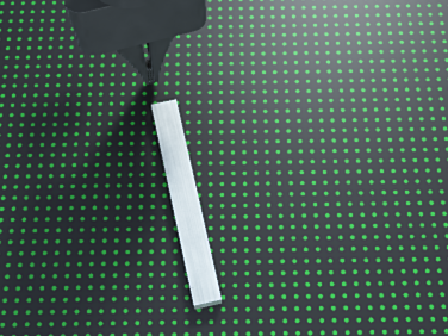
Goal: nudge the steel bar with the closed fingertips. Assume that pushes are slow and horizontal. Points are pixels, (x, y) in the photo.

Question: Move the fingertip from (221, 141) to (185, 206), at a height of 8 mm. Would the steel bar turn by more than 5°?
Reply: No.
